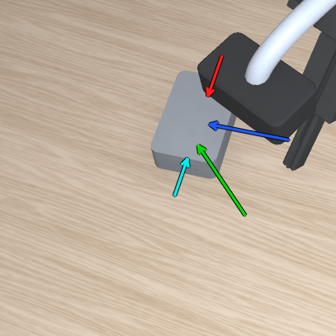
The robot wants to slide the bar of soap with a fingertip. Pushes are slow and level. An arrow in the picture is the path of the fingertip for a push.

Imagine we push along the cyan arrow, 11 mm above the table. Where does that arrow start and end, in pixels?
From (174, 195) to (187, 159)

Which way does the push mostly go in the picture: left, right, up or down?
up

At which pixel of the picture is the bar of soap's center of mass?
(197, 123)

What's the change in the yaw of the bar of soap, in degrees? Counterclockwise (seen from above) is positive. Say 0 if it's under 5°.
0
